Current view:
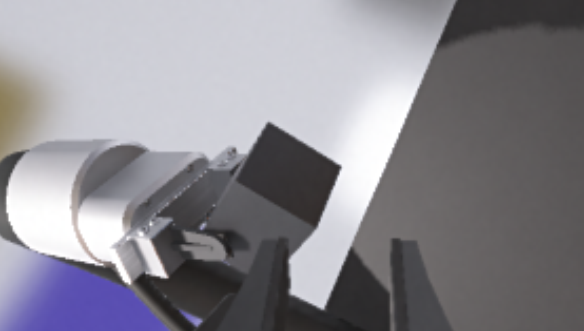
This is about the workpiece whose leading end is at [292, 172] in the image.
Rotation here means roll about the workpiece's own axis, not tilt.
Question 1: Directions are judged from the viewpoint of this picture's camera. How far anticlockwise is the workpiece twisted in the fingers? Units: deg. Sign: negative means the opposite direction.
15
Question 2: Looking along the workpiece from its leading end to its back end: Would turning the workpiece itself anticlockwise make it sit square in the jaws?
No
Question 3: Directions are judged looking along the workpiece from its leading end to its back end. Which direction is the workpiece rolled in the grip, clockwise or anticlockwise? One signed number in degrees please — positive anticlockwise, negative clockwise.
15
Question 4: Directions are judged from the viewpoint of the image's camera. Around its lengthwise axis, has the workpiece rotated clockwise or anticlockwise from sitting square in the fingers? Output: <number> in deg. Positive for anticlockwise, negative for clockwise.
15
